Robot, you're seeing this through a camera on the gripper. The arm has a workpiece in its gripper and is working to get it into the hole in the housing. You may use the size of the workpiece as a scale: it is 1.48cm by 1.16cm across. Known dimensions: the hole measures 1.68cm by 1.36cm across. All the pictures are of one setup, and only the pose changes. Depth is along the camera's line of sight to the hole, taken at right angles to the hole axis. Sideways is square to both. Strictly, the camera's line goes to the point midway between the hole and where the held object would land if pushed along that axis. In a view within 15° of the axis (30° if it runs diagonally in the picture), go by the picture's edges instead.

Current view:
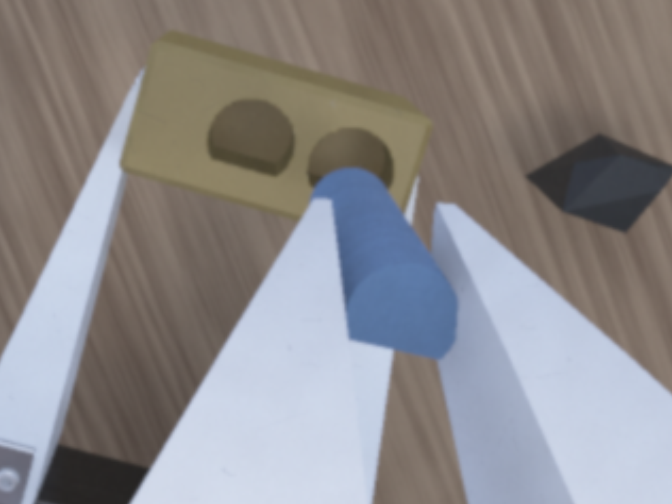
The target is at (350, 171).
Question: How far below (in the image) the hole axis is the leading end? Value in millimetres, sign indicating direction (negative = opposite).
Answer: 3.5

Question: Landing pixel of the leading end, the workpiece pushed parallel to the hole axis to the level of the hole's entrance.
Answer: (342, 188)

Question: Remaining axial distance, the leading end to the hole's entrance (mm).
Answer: Can't tell exactly when looking along the axis: probably 1 to 23 mm. A side view would settle it.

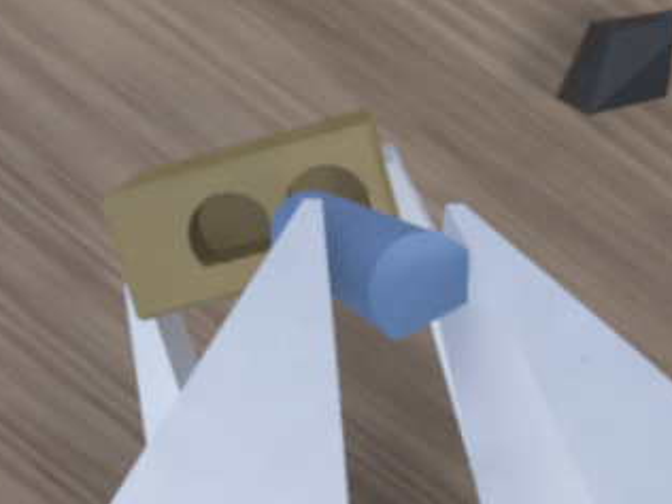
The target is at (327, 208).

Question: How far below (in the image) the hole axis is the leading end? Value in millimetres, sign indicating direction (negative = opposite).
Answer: 0.8

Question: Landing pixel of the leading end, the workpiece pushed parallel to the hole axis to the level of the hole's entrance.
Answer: (314, 211)

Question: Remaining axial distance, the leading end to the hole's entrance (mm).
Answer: Can't tell exactly when looking along the axis: probably 3 to 25 mm. A side view would settle it.

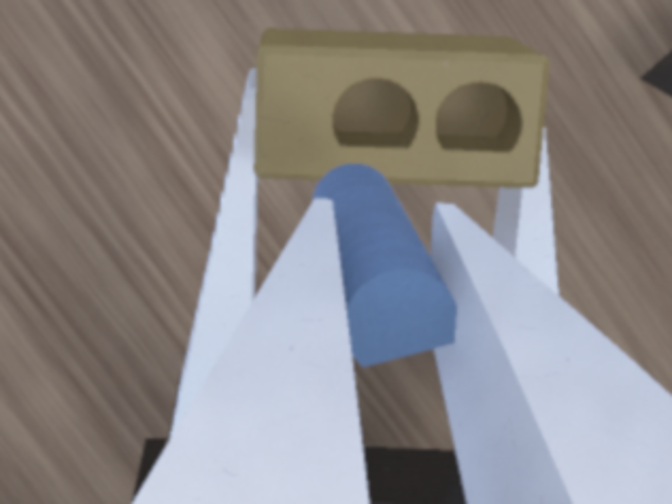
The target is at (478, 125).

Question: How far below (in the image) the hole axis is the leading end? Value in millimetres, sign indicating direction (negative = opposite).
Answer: 10.5

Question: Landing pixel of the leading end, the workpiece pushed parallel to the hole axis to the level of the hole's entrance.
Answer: (347, 176)

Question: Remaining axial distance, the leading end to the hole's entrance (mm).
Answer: 19.2 mm

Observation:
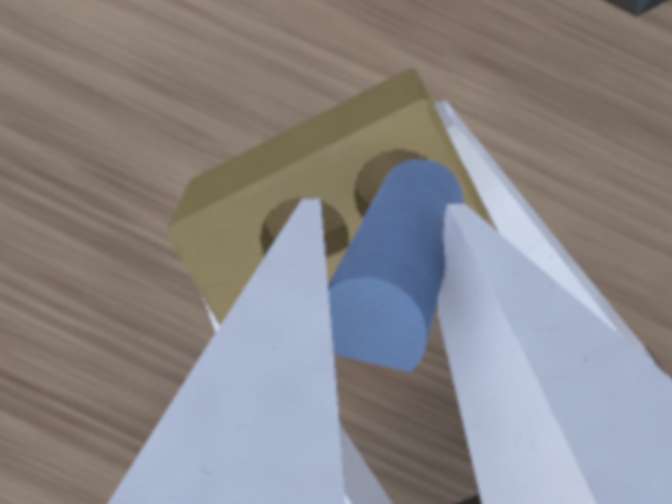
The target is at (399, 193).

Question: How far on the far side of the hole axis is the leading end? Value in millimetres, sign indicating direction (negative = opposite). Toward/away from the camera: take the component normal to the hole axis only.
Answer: -1.1

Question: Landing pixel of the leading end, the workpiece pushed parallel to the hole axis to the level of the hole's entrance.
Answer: (416, 183)

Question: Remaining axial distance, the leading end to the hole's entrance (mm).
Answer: 9.5 mm

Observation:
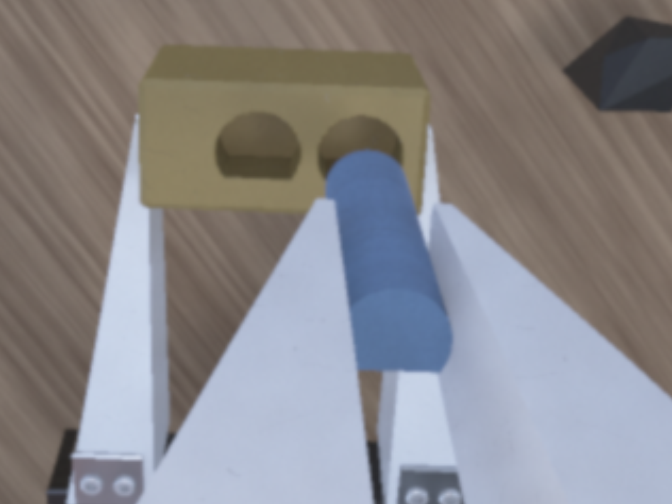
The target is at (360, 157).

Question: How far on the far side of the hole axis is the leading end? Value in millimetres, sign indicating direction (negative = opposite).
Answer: 0.0

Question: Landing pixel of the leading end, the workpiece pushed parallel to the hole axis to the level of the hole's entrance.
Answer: (360, 157)

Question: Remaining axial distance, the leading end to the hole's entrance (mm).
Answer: 18.1 mm

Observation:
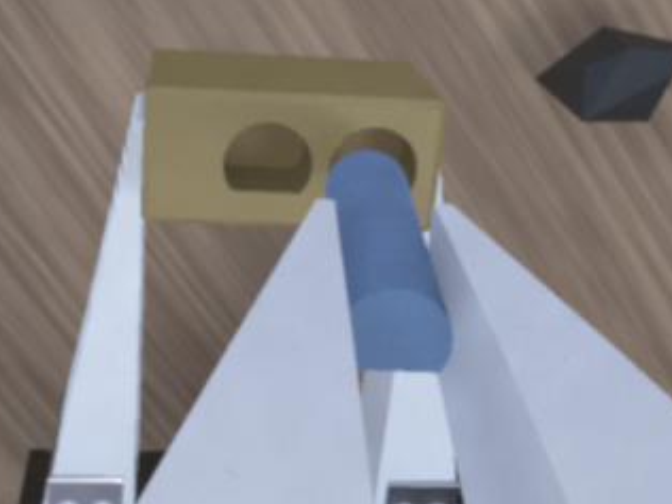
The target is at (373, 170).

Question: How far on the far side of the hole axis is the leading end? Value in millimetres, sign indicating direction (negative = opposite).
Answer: -1.8

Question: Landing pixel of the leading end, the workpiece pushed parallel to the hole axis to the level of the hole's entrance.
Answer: (357, 168)

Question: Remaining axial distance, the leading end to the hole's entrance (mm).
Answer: 11.2 mm

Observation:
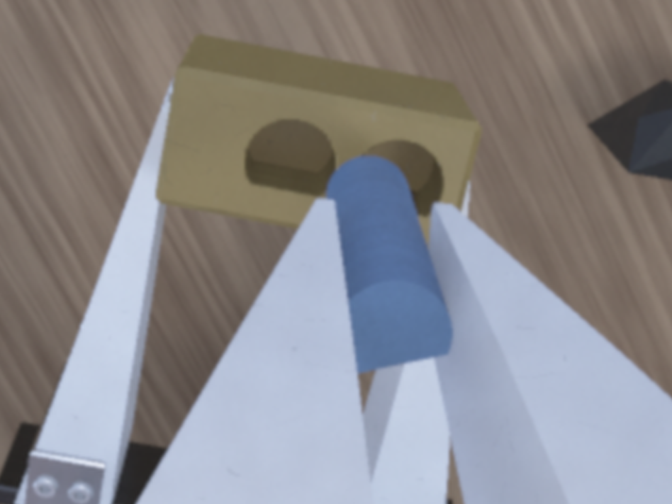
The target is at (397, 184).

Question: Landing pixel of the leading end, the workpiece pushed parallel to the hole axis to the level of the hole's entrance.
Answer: (365, 185)

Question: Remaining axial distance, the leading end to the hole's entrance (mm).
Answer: 5.2 mm

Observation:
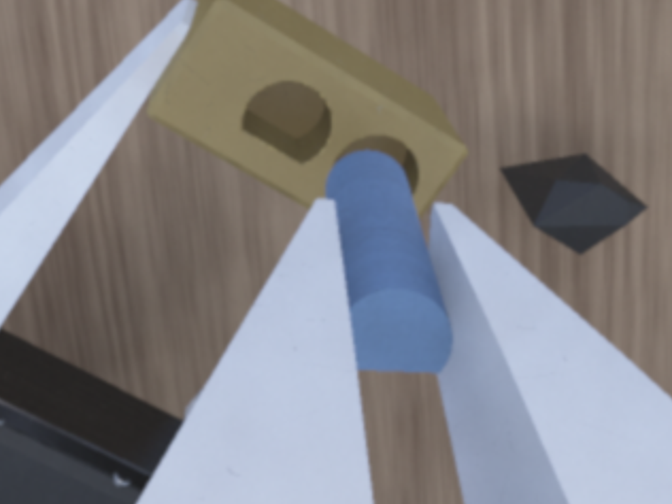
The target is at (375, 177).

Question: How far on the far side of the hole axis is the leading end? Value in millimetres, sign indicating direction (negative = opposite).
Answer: -3.7

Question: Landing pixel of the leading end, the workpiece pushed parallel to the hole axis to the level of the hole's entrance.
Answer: (357, 164)

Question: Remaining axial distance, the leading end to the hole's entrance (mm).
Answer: 12.4 mm
